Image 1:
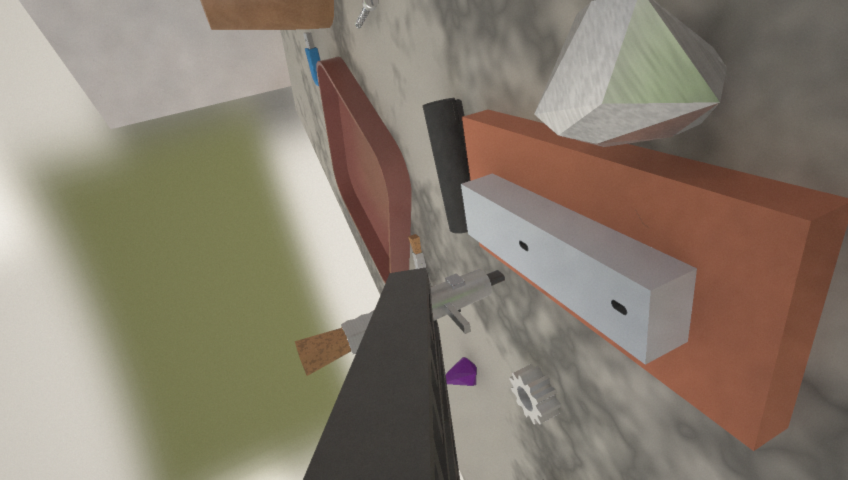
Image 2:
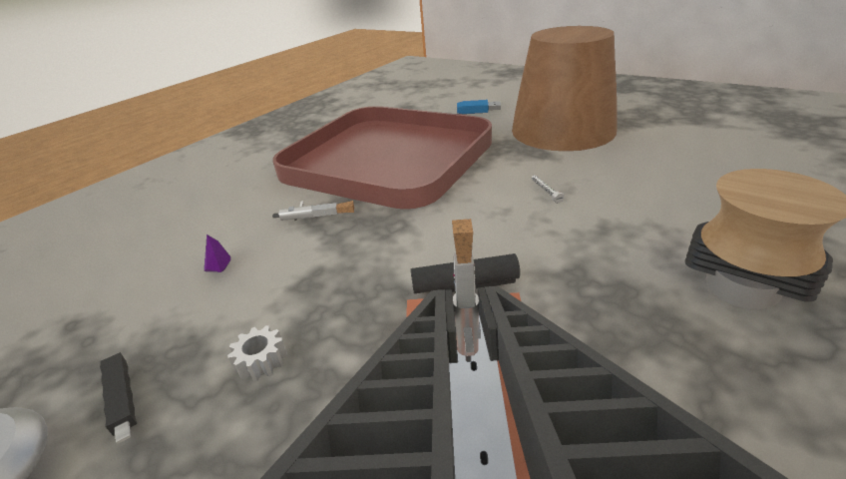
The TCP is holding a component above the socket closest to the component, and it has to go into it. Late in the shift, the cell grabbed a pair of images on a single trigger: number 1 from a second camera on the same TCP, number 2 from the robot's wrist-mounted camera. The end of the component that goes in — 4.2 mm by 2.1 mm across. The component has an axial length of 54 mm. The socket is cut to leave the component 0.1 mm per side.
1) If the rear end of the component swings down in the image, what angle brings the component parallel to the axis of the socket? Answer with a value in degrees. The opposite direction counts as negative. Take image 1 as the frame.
0
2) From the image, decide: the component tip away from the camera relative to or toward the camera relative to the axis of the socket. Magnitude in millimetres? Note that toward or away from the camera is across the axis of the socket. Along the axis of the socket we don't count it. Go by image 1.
3.3 mm toward
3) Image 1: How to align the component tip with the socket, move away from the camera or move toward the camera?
Away
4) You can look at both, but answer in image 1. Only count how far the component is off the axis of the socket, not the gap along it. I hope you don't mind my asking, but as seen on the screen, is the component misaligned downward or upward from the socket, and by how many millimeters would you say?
Downward, 5.0 mm
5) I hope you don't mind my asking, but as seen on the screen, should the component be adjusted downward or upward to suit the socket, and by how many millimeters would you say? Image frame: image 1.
Upward, 5.0 mm
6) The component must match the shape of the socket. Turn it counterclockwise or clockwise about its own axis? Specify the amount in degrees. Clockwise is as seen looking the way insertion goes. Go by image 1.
0 deg
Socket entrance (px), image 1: [523, 245]
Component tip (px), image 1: [500, 275]
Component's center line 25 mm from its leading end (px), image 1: [414, 310]
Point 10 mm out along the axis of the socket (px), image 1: [492, 258]
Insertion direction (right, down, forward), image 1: [0.90, -0.33, 0.29]
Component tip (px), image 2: [468, 357]
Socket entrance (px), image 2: [473, 365]
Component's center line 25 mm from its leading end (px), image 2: [465, 303]
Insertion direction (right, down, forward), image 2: [0.09, 0.82, 0.57]
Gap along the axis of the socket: 11.2 mm
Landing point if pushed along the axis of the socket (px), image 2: [469, 378]
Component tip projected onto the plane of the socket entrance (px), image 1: [536, 260]
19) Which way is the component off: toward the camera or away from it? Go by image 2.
Toward the camera, 5.7 mm.
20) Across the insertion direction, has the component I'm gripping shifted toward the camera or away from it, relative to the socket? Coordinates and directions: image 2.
It has shifted toward the camera.
